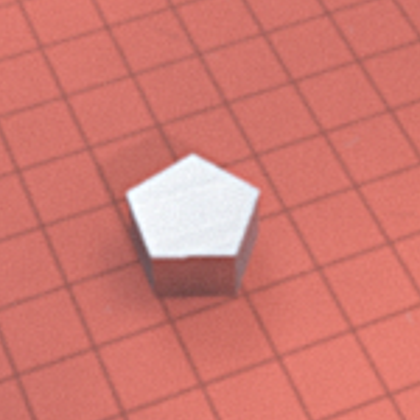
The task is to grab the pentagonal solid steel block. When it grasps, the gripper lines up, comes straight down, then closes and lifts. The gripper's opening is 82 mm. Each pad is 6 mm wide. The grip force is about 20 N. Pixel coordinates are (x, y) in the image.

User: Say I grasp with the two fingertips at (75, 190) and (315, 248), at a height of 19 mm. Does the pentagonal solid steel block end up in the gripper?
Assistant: Yes.
